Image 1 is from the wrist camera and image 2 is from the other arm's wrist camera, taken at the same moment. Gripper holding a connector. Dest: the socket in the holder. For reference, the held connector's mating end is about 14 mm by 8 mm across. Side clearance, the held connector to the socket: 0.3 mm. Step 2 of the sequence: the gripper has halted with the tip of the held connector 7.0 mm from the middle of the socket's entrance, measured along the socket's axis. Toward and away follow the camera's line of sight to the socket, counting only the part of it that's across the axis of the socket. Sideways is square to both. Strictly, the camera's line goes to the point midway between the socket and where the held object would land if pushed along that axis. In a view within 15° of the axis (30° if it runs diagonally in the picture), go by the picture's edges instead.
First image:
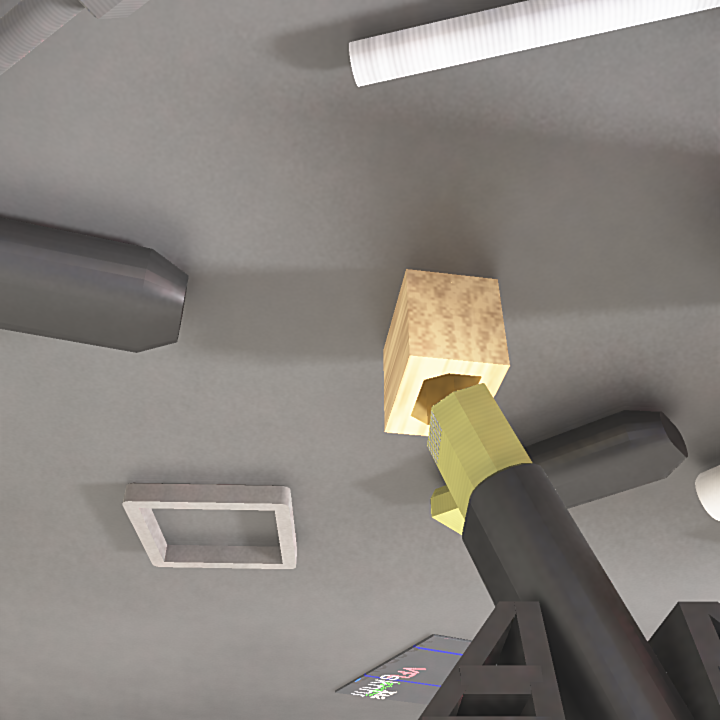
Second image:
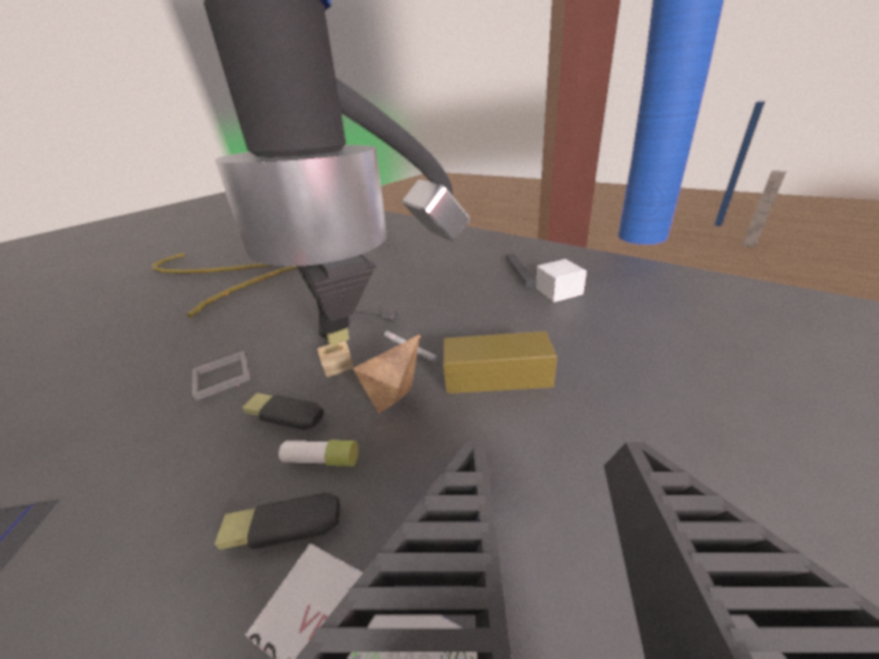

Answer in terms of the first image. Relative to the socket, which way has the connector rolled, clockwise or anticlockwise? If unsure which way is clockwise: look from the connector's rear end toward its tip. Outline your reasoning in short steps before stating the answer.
Across its tip, its midline runs from (428, 426) to (477, 410)
Matched to the socket, that would run from (429, 423) to (477, 413)
So it's rolled about 9° anticlockwise
=> Anticlockwise
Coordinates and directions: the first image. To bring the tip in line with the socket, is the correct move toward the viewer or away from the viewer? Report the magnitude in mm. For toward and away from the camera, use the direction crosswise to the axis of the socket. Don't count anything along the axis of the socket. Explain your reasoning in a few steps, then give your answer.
The first image: tip at (453, 418), socket at (443, 400)
The second image: tip at (338, 339), socket at (333, 349)
Let g be the gap along the axis, d the offset away from the first image's camera, and s the offset to the right in the first image
s ≈ 1.3 mm
In the first image it looks 2.7 mm out along the axis: 0.83 g + 0.56 d = 2.7
In the second image it looks 5.6 mm across the axis (right is positive): -0.96 d + 0.27 s = 5.6
Solving: g = 6.9 mm, d = -5.5 mm
=> Away, 5.5 mm
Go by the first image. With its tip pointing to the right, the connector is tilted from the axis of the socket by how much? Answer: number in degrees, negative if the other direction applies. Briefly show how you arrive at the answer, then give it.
Tip at (453, 418)
30 mm back along its center line: (555, 605)
If it were straight, that would be at (469, 623)
The difference has a component of 87.8 px to the right
At about 8.26 px/mm, that's 87.8 / 8.26 = 10.6 mm
Its rear end leans asin(10.6 / 30) = 21° that way, so its tip points to the left
=> -21
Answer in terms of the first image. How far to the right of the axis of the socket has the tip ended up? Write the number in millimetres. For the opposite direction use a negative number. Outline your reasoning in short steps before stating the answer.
Tip at (453, 418), socket at (443, 400)
Gap along the axis ≈ 7.0 mm
Pushed straight in, it lands at (450, 380)
Its miss has a component of 8.7 px to the right
Scale that way ≈ 6.47 px/mm
Offset = 8.7 / 6.47 = 1.3 mm
=> 1.3
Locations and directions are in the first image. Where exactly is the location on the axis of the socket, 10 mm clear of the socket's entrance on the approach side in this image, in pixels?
(447, 455)
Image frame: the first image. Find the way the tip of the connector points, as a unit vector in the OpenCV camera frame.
[-0.34, -0.72, 0.60]
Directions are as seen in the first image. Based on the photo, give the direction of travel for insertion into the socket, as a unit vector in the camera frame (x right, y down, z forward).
[0.01, -0.79, 0.61]
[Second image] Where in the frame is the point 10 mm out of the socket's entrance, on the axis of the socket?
(329, 338)
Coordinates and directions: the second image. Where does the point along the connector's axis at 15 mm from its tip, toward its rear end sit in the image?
(336, 326)
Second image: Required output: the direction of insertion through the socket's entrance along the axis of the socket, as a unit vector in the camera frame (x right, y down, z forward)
[0.10, 0.83, 0.55]
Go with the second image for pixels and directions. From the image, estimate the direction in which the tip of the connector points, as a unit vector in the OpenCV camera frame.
[-0.13, 0.64, 0.76]
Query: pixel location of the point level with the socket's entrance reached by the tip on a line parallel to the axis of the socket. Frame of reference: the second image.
(340, 346)
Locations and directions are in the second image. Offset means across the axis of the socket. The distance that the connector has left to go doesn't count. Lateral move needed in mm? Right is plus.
-5.6 mm
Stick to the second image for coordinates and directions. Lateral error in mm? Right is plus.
5.6 mm
